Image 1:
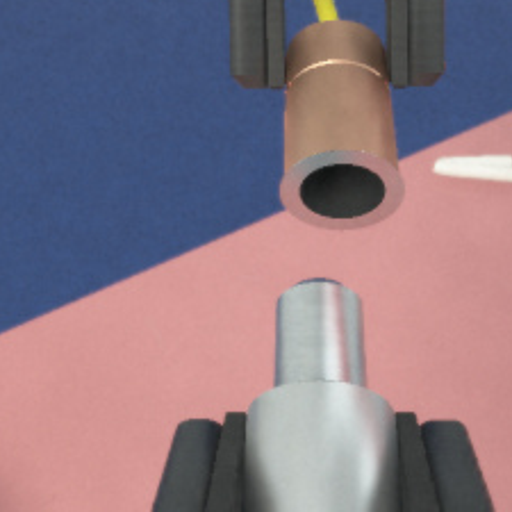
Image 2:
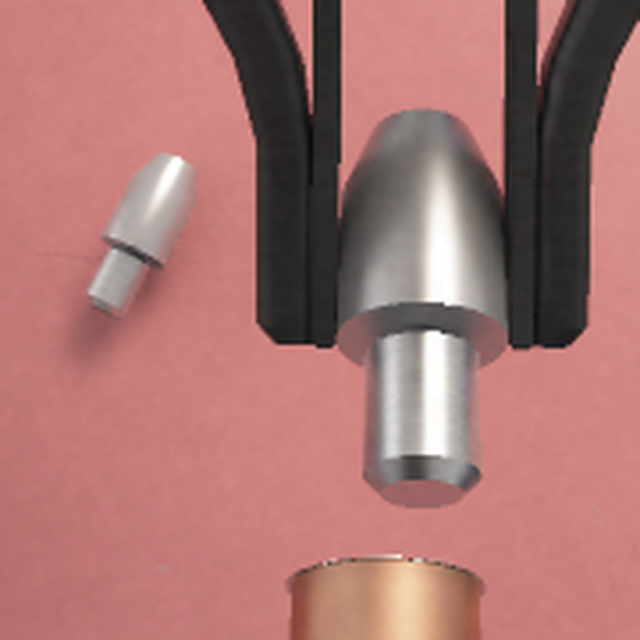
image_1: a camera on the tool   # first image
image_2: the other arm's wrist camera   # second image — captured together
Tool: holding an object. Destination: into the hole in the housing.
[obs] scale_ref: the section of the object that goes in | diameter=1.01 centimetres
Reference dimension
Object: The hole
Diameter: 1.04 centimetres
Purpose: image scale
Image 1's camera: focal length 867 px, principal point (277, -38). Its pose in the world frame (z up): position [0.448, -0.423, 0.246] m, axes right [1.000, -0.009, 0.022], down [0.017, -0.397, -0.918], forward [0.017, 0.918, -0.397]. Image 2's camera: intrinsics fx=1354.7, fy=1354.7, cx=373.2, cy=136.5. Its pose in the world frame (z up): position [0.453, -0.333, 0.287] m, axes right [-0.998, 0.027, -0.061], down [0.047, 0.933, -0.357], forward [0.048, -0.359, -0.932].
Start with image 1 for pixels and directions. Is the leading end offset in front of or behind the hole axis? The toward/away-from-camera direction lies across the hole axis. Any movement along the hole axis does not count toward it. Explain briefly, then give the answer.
Image 1: leading end at (319, 295), hole at (342, 191)
Image 2: leading end at (422, 494), hole at (385, 588)
Let g be the gap along the axis, d the offset away from image 1's camera, and s the offset to the right in image 1
s ≈ -3.1 mm
In image 1 it looks 11.6 mm out along the axis: 0.79 g + 0.62 d + 0.01 s = 11.6
In image 2 it looks 7.5 mm out along the axis: 0.96 g - 0.28 d + 0.01 s = 7.5
Solving: g = 9.7 mm, d = 6.4 mm
Final answer: Behind
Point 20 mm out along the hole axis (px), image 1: (350, 350)
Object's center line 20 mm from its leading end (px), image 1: (321, 480)
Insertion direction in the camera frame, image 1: [0.02, -0.60, 0.80]
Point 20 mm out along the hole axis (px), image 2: (387, 347)
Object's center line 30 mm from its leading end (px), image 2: (421, 190)
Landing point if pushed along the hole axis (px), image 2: (423, 613)
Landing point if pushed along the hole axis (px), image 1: (317, 224)
